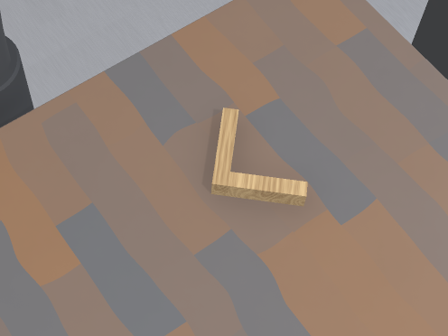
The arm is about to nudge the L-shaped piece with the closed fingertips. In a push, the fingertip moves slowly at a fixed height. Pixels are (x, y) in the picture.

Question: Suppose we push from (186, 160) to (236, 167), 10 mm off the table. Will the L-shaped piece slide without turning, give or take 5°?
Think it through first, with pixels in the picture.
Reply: In the picture, it goes mostly right.
The center of mass is at (244, 168).
The push's line passes through the center of mass.
Pushing right, through the center of mass, slides it with almost no turn.
Answer: Yes.
